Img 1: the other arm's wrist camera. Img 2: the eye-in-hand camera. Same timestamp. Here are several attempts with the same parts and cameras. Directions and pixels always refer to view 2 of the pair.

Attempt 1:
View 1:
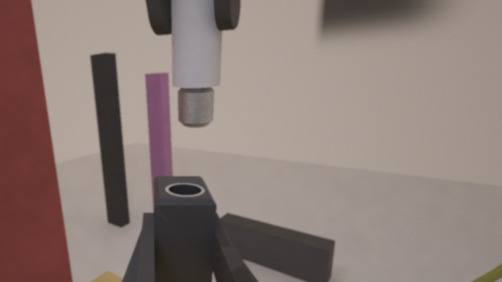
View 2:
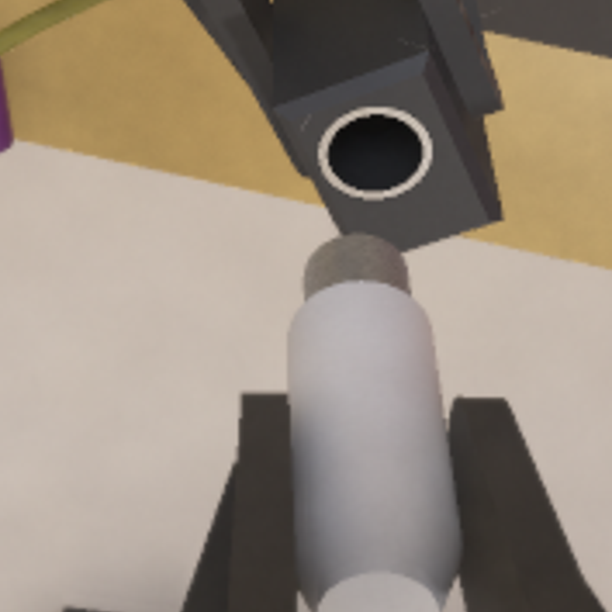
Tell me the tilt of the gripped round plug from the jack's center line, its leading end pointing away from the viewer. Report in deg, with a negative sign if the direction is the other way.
6

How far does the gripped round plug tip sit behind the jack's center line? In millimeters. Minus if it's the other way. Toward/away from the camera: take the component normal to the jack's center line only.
-2.3

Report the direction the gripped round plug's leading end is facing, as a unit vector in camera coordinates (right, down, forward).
[0.01, -0.51, 0.86]

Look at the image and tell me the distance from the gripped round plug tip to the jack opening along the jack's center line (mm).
26.2 mm

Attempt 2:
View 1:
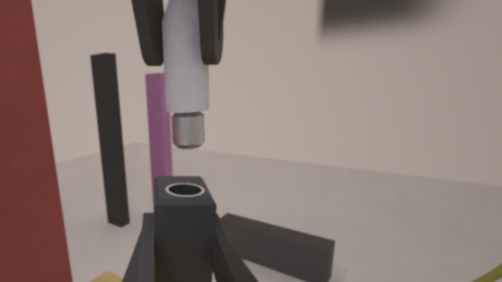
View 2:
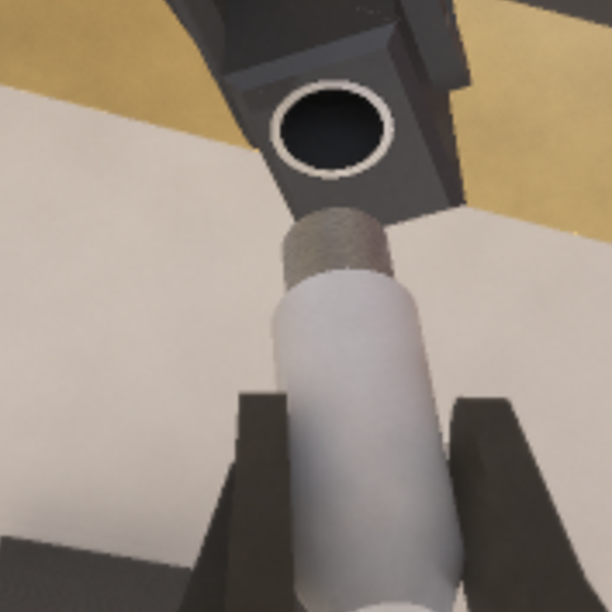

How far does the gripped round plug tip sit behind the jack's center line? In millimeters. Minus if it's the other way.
3.1

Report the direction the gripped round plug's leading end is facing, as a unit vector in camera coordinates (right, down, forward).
[-0.06, -0.63, 0.77]

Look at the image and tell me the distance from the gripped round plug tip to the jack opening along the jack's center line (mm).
16.6 mm

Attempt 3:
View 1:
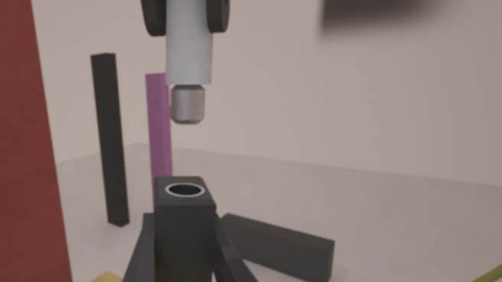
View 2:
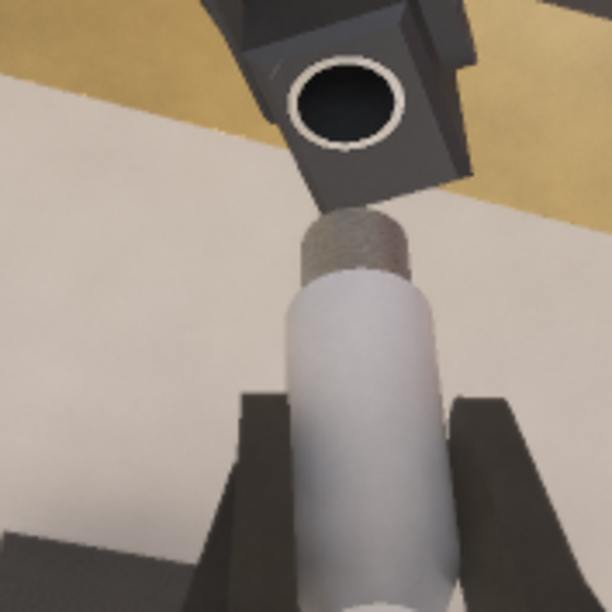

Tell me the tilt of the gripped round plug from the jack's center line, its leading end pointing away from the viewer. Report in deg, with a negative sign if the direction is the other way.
0

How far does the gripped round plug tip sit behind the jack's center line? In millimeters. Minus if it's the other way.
0.0

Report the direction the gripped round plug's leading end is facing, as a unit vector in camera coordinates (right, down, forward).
[0.00, -0.63, 0.77]

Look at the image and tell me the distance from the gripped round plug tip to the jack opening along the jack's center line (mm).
26.3 mm

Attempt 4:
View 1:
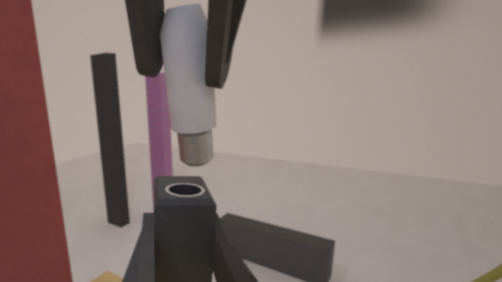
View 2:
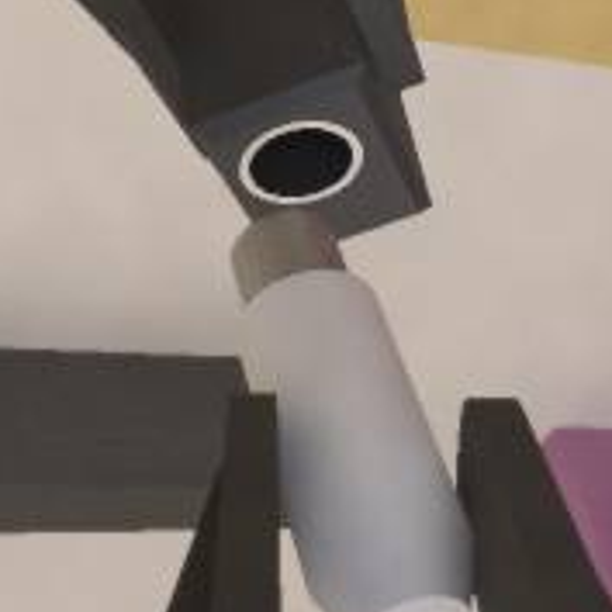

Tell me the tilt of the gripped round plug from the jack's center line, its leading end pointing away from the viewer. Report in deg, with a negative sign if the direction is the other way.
9

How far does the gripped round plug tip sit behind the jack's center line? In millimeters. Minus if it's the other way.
-1.3

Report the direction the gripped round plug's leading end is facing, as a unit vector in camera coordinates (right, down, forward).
[-0.23, -0.62, 0.75]

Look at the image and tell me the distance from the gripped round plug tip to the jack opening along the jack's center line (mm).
12.0 mm

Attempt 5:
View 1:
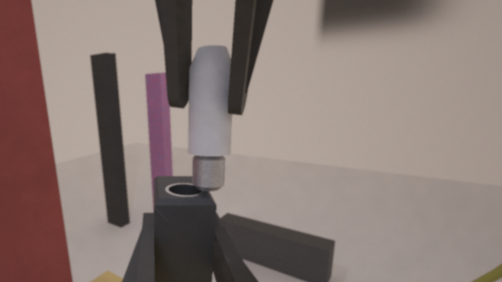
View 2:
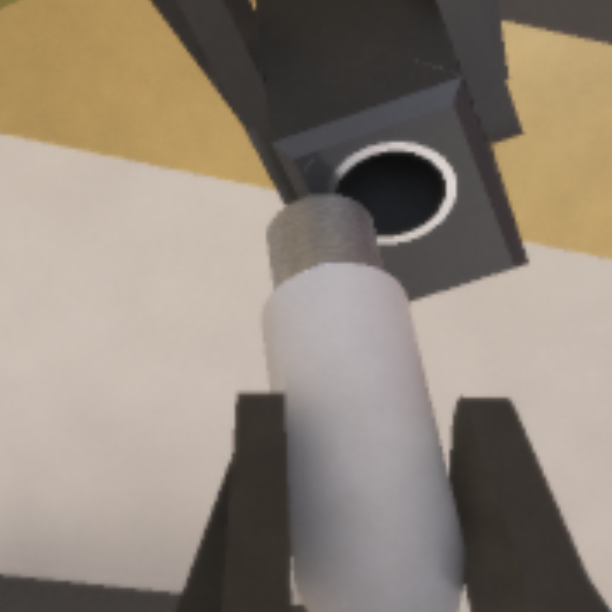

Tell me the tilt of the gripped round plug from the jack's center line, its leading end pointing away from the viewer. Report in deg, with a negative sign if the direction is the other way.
-5

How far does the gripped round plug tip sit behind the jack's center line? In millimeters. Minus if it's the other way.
1.6

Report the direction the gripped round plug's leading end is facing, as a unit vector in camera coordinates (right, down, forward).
[-0.11, -0.69, 0.71]

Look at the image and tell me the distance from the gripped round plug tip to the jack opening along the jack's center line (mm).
0.6 mm
